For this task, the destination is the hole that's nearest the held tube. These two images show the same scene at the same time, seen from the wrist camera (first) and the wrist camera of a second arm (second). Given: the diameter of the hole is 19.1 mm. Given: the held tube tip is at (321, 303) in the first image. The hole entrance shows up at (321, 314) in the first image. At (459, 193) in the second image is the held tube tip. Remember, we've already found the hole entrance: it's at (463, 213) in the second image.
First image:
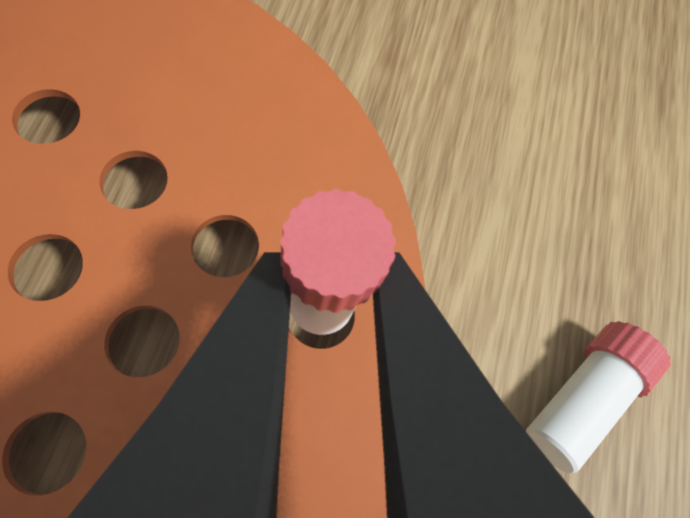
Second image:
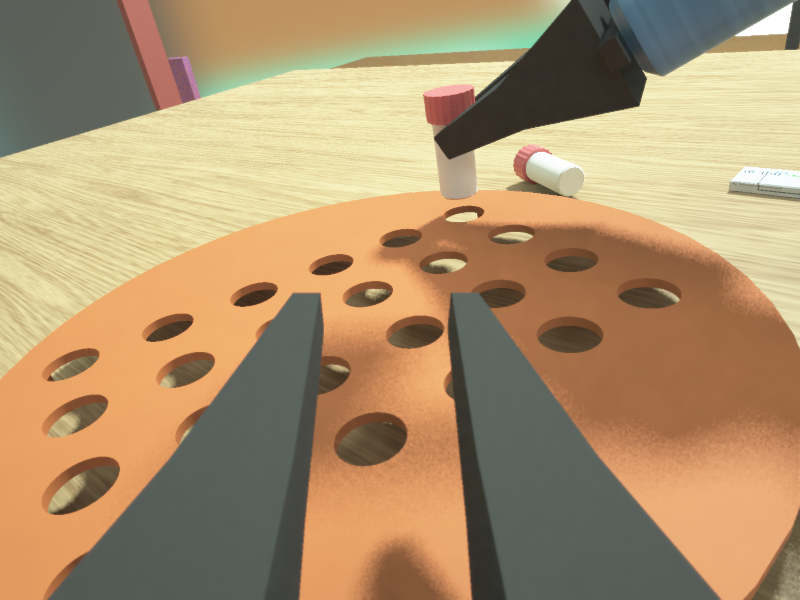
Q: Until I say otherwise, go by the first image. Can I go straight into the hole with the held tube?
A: Yes. It's lined up and straight, so slide it straight in.
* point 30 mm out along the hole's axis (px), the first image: (330, 284)
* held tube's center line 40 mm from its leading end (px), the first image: (336, 250)
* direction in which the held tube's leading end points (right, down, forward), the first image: [-0.11, 0.33, 0.94]
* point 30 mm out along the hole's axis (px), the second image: (456, 149)
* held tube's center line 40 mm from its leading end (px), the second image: (449, 102)
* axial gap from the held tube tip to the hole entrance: 10.0 mm
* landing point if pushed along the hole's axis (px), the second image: (461, 214)
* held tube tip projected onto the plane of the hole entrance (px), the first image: (318, 312)
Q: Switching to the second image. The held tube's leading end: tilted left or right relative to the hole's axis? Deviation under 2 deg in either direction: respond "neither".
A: neither
